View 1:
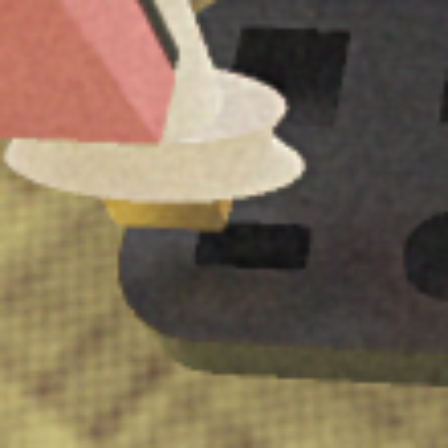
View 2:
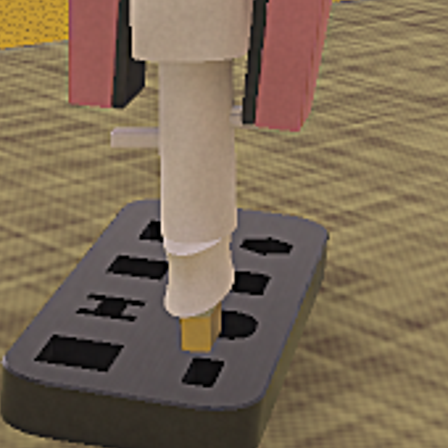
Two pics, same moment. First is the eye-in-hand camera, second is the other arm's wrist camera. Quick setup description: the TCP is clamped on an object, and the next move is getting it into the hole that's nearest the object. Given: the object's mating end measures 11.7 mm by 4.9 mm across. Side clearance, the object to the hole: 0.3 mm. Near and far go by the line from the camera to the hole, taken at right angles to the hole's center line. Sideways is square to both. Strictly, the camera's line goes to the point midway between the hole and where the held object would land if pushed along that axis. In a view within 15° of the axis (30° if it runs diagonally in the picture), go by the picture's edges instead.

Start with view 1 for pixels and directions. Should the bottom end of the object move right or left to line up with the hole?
Right
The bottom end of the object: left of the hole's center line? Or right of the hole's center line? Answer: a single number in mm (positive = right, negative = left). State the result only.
-5.1
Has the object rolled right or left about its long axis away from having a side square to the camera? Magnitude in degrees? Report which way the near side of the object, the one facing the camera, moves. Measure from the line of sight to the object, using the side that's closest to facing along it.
Left, 31°
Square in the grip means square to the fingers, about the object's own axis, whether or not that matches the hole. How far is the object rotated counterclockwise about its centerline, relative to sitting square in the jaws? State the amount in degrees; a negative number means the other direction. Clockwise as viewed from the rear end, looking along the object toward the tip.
0
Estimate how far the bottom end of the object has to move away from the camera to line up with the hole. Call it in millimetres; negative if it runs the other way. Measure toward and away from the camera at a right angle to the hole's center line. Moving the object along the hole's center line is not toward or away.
-3.6
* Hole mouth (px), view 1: (253, 245)
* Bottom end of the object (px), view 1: (174, 209)
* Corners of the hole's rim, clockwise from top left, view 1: (201, 220), (313, 225), (305, 271), (191, 265)
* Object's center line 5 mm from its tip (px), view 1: (163, 181)
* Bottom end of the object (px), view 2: (201, 339)
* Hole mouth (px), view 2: (203, 372)
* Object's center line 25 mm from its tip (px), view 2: (198, 187)
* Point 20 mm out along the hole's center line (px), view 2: (215, 257)
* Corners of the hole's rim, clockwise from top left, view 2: (194, 356), (225, 361), (212, 388), (180, 383)
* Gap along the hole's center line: 8.2 mm
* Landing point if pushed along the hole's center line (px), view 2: (196, 386)
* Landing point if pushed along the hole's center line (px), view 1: (195, 243)
